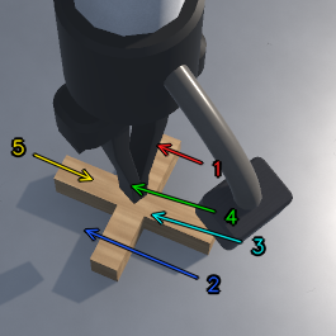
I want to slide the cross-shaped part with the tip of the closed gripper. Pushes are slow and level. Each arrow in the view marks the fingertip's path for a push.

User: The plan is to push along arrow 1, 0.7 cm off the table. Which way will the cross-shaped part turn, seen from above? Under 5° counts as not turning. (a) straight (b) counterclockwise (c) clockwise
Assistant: b
